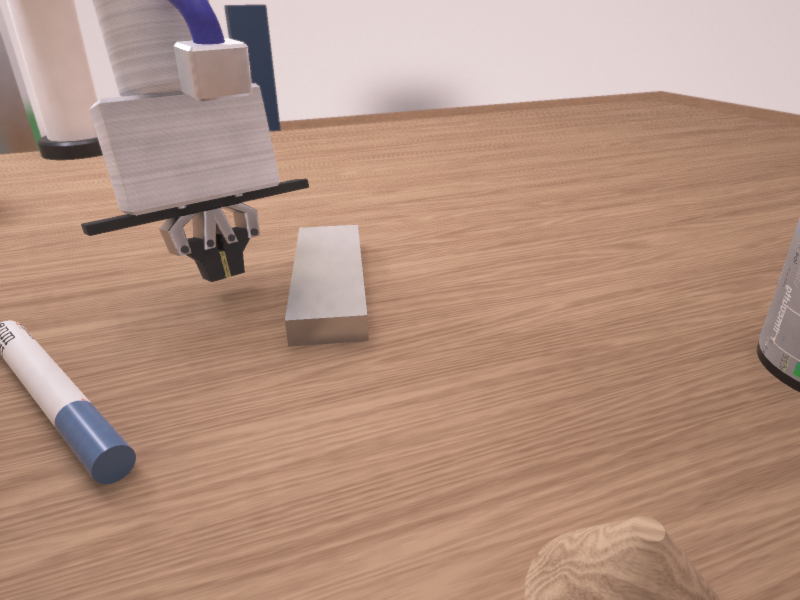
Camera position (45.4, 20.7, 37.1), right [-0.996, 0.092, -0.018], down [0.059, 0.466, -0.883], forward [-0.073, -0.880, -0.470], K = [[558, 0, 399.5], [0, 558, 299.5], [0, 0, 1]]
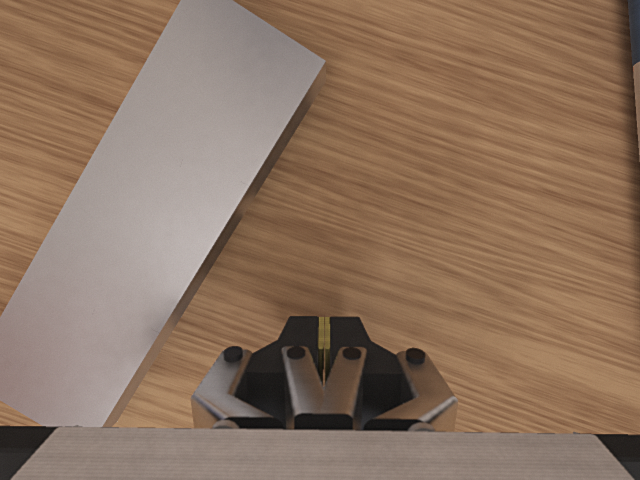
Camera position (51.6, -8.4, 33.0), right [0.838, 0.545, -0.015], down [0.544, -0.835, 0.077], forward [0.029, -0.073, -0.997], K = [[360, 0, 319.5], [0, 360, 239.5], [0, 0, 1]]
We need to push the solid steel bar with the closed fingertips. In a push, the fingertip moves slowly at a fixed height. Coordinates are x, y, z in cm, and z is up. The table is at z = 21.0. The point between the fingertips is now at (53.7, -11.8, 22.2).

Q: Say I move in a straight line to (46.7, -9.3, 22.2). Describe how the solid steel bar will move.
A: It slides, and turns counterclockwise by about 30° (seen from above).

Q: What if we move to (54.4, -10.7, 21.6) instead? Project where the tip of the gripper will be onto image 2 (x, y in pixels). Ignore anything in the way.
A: (360, 319)

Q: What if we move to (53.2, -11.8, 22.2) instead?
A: (310, 332)
